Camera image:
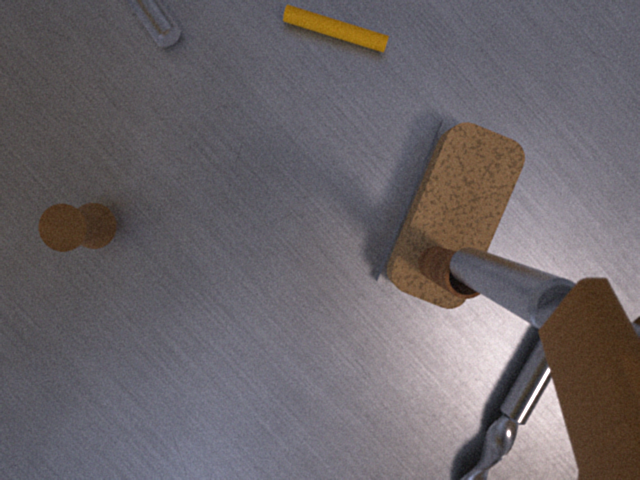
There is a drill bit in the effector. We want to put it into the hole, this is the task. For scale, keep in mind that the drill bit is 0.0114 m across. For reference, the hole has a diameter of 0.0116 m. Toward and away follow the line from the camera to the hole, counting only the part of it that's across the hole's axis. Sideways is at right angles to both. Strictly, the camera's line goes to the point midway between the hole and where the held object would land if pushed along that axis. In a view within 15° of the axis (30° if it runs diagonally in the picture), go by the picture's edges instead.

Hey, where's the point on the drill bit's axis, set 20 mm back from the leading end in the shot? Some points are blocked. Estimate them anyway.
(493, 276)
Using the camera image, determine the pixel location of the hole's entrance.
(467, 277)
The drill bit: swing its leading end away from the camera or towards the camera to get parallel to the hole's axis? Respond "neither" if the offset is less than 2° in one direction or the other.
neither
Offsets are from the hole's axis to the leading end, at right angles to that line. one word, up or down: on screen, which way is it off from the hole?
up
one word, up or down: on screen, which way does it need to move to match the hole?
down
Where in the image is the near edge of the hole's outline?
(450, 270)
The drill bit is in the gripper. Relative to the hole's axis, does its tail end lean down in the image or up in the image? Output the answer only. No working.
Down
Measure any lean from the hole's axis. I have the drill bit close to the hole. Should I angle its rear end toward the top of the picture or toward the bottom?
Top
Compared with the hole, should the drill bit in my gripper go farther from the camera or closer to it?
It should go farther from the camera.
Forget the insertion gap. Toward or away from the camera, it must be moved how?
Away from the camera
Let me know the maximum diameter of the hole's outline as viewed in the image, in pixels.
36
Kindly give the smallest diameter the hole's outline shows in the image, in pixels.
35
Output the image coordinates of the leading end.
(467, 264)
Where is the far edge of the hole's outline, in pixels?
(483, 284)
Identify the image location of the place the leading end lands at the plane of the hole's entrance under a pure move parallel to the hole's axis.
(465, 263)
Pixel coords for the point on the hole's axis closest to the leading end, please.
(468, 278)
